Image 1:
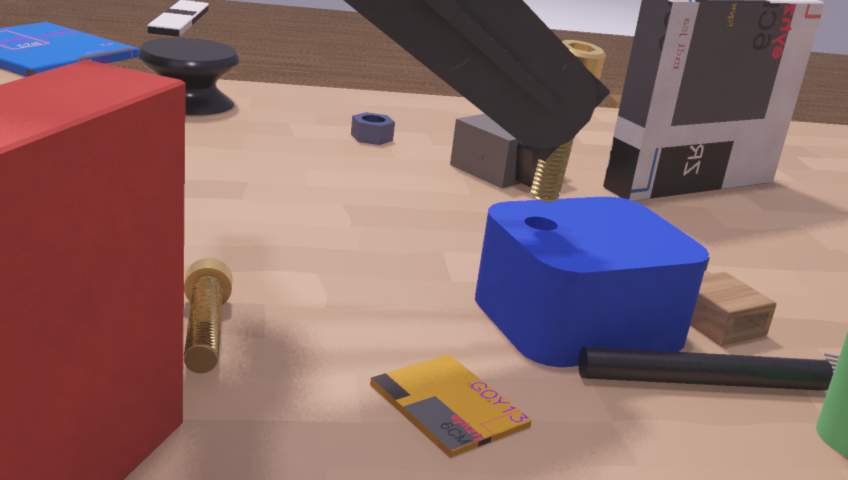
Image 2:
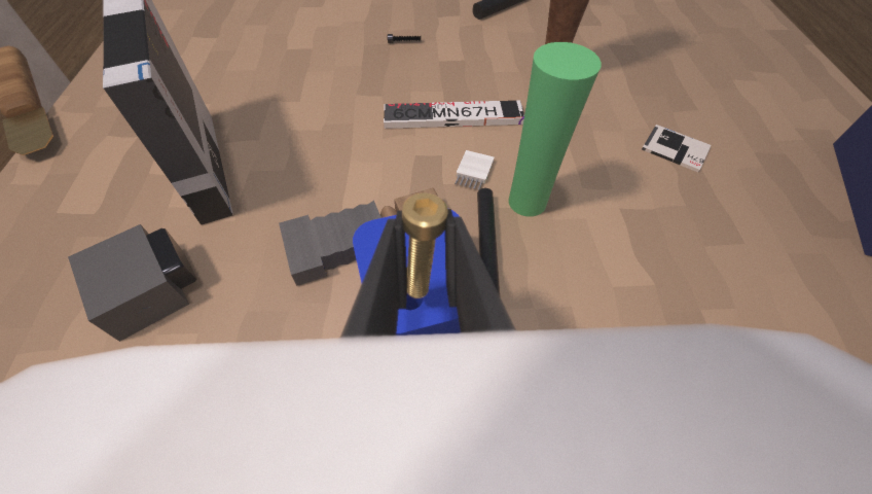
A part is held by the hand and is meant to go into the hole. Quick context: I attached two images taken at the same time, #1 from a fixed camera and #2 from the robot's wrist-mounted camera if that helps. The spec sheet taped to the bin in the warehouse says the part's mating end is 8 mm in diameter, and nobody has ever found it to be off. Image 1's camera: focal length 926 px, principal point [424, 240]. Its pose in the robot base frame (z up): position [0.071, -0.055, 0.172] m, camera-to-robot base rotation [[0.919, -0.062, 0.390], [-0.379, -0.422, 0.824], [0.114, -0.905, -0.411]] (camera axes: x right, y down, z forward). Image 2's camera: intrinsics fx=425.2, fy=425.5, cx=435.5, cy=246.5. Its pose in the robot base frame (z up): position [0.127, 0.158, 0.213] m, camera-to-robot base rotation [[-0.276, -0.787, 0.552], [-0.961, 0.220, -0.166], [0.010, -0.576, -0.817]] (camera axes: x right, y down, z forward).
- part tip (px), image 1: [544, 196]
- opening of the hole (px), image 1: [541, 223]
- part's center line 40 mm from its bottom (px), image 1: [580, 53]
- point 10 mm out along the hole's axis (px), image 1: [547, 189]
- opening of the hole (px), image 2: [410, 298]
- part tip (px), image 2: [417, 289]
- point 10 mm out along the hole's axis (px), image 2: [409, 284]
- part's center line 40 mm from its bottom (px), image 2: [425, 211]
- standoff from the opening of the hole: 0.0092 m
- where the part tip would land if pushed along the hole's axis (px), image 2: [418, 301]
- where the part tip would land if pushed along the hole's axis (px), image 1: [538, 227]
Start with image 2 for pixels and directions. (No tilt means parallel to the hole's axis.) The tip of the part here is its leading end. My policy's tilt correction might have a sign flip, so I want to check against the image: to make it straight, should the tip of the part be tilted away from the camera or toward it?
The tip should be tilted away from the camera.
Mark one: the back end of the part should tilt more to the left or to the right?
left
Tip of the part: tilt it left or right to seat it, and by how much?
Right by 5°
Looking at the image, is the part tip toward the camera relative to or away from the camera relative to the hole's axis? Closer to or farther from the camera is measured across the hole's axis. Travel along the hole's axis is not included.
toward
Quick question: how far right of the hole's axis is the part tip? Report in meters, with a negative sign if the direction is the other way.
0.0028
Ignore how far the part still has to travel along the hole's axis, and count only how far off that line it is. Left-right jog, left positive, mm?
2.8 mm
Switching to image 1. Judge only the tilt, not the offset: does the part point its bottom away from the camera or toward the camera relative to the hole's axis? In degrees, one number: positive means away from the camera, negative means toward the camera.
4
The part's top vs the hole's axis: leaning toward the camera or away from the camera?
toward
